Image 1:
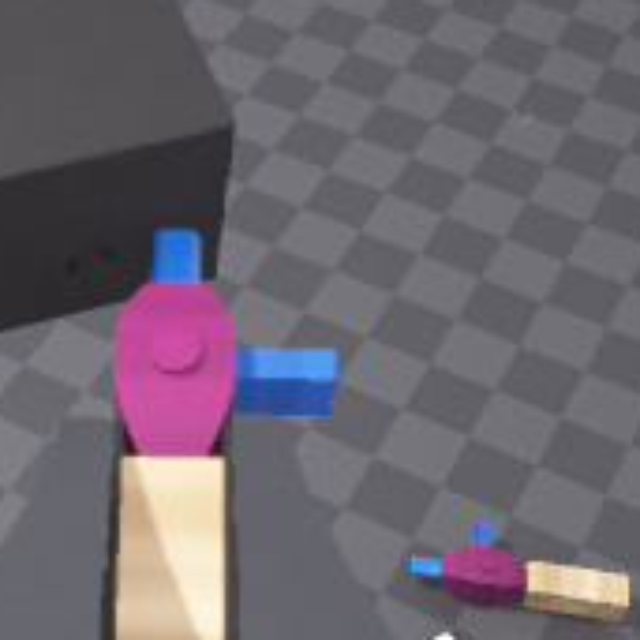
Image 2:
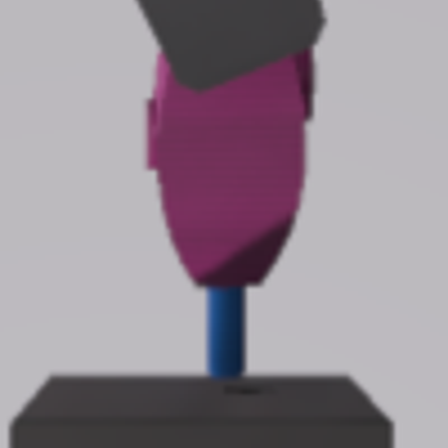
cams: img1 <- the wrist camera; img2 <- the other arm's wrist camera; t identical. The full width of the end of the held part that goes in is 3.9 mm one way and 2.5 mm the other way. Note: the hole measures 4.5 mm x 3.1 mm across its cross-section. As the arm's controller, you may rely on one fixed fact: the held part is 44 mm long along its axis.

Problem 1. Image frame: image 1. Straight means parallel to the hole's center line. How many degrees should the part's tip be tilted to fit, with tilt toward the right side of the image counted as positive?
-19.4°
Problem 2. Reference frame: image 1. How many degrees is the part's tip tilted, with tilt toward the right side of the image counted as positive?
19.4°
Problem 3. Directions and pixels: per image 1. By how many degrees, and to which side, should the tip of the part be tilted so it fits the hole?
19.4° to the left
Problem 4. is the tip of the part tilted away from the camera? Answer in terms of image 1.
yes
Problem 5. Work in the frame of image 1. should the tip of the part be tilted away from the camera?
no
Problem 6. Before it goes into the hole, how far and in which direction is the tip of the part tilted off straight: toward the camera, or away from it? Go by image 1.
6.6° away from the camera
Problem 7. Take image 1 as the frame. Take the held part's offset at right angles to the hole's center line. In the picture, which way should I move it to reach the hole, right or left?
left
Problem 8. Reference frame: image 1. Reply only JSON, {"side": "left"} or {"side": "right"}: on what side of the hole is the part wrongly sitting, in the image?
{"side": "right"}
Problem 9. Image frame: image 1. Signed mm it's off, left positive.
-7.4 mm
